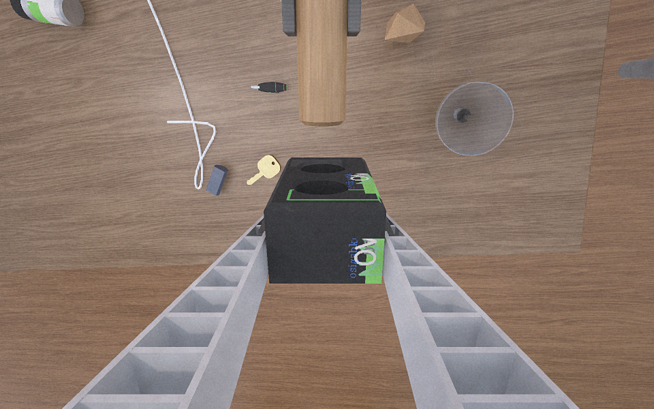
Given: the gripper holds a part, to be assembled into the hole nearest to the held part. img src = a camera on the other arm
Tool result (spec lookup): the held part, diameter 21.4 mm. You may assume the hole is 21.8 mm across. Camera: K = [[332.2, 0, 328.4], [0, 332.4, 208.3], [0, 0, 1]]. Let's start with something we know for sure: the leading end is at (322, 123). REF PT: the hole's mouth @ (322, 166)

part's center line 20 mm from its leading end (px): (322, 77)
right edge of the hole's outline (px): (345, 166)
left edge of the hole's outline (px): (300, 166)
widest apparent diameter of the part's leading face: 37 px
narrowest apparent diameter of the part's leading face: 5 px
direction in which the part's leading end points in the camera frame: [0.00, 0.93, 0.37]
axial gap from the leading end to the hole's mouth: 20 mm
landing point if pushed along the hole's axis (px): (322, 166)
